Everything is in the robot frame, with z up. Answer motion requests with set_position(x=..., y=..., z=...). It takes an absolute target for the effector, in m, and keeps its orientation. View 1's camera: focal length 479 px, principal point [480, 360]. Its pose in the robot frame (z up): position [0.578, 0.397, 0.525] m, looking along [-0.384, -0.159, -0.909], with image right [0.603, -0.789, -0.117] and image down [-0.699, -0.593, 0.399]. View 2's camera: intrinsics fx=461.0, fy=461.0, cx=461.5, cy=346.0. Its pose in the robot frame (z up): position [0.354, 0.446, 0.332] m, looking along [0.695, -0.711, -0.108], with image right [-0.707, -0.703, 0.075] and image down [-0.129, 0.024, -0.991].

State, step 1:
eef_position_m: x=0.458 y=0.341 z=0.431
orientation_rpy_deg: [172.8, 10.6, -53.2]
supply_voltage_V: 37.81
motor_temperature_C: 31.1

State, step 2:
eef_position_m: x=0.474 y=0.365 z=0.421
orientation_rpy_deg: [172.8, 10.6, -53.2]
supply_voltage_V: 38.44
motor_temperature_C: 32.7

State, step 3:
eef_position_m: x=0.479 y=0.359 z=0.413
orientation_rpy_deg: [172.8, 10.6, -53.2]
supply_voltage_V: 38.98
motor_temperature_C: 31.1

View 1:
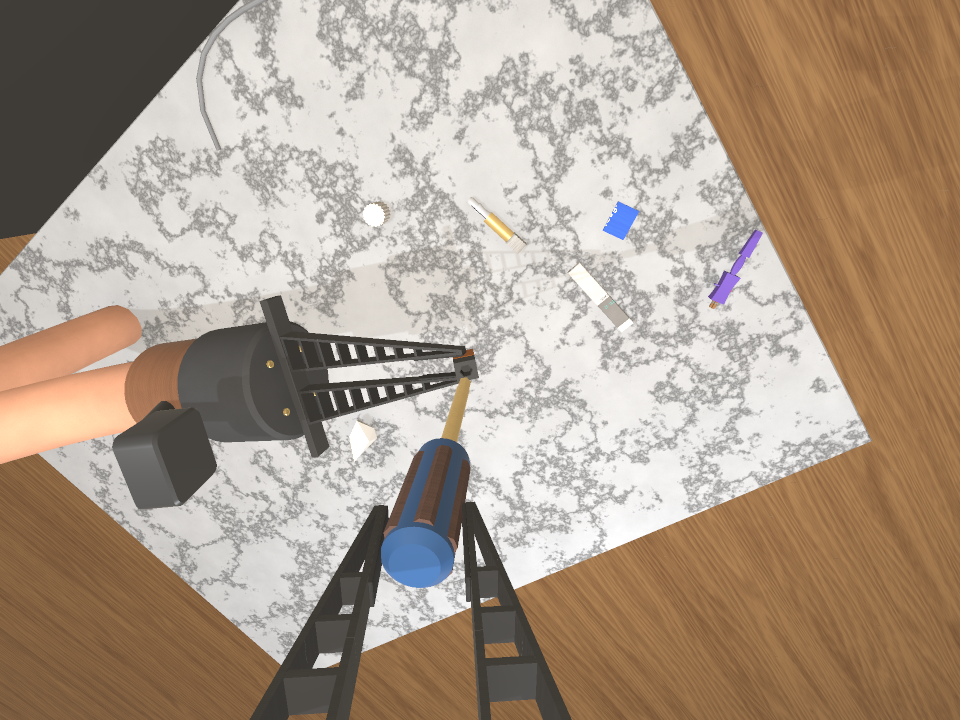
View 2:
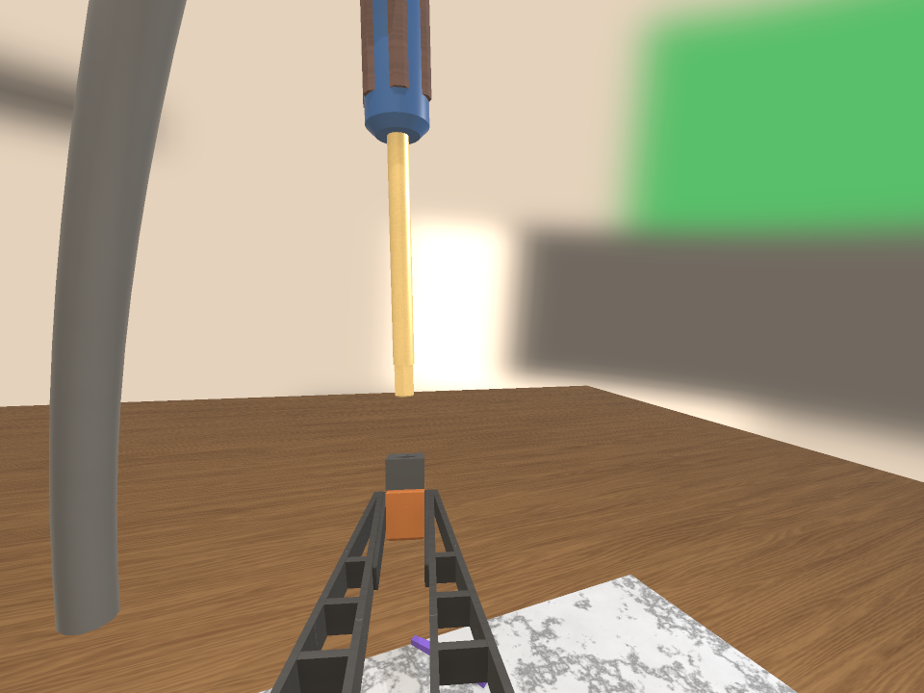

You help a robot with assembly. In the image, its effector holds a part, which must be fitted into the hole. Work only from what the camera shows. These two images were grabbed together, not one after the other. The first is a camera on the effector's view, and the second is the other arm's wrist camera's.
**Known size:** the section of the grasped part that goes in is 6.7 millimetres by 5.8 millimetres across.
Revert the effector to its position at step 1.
set_position(x=0.458, y=0.341, z=0.431)
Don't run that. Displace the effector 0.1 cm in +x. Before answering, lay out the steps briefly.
Now at x=0.479 y=0.359 z=0.413
Move by x=0.001 y=0.000 z=0.000
x: 0.479 + 0.001 = 0.480
y: 0.359 + 0.000 = 0.359
z: 0.413 + 0.000 = 0.413
Final answer: set_position(x=0.480, y=0.359, z=0.413)
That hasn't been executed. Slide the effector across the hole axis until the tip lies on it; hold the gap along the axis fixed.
set_position(x=0.480, y=0.358, z=0.413)
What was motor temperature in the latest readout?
31.1 C
